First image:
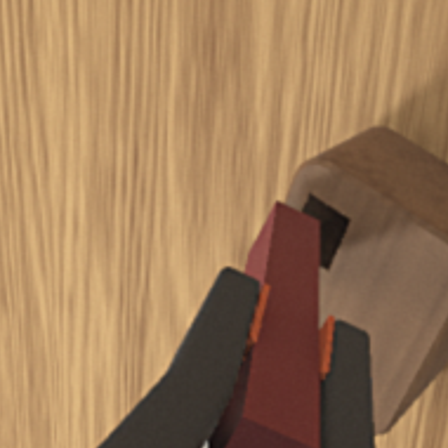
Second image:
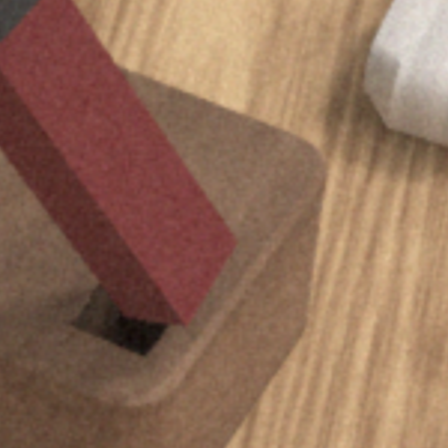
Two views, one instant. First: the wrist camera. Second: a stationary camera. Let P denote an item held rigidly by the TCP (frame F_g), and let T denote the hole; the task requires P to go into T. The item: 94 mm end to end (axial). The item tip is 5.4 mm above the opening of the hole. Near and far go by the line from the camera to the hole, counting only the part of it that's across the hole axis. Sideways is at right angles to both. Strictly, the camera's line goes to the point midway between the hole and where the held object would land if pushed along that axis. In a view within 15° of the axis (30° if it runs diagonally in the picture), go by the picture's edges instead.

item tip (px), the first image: [283, 237]
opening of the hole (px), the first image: [319, 233]
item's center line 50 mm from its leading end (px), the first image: [272, 331]
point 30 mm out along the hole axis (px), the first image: [243, 282]
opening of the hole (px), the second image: [133, 305]
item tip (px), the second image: [181, 279]
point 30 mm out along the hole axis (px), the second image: [146, 136]
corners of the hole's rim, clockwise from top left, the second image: [122, 255], [197, 286], [145, 355], [69, 324]
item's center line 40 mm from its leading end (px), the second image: [35, 74]
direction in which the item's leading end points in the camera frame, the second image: [0.39, 0.63, 0.67]
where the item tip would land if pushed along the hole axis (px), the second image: [179, 308]
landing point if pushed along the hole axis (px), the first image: [296, 229]
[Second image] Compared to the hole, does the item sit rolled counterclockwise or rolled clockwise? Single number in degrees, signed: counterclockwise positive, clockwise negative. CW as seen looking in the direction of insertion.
-4
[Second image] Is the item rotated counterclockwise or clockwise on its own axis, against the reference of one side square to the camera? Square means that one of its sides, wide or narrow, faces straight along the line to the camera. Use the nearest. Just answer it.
counterclockwise
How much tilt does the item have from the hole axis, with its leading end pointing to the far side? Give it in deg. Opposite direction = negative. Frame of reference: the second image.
3
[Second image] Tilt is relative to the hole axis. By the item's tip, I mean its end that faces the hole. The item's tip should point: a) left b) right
a
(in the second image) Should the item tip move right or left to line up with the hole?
left
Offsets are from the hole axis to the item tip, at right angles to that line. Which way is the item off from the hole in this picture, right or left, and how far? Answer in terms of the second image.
Right, 6 mm
